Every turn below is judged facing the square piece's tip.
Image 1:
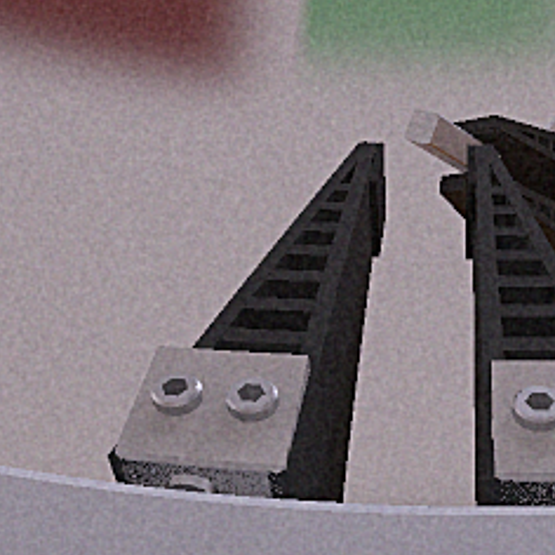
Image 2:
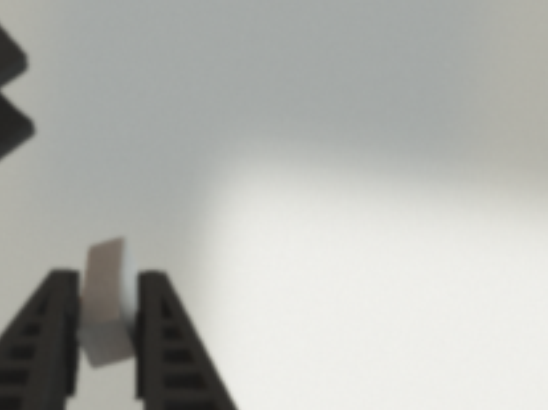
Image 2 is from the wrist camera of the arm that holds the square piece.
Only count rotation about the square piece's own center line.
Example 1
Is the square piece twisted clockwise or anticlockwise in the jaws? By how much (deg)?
clockwise, 20°

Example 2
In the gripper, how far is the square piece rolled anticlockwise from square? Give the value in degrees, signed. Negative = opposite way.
-20
